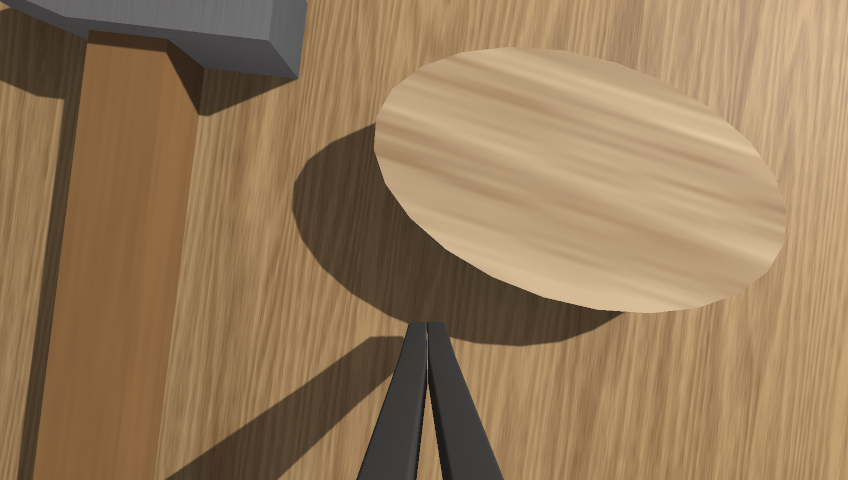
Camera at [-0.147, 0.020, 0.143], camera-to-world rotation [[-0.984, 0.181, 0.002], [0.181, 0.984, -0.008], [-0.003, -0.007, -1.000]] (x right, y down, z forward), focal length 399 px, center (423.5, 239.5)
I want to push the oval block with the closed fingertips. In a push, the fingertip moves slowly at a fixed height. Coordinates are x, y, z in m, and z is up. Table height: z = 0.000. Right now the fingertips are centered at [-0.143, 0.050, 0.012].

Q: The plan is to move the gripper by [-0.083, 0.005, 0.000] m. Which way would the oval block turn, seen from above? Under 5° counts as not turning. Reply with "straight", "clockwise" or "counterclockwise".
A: straight

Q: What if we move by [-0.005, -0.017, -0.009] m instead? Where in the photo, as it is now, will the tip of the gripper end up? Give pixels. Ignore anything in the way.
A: [431, 278]

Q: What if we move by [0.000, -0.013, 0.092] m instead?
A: [407, 420]

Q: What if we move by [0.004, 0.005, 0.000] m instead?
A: [418, 352]

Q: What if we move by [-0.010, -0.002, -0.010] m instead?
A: [454, 317]
